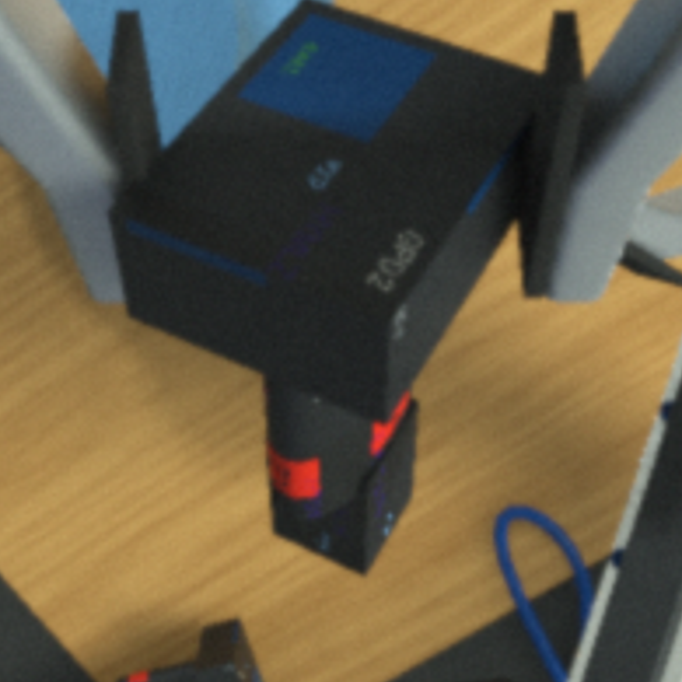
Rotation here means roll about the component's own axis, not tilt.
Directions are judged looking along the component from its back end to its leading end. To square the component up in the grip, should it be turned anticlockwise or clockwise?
anticlockwise
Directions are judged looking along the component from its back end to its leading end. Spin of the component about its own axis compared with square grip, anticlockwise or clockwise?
clockwise
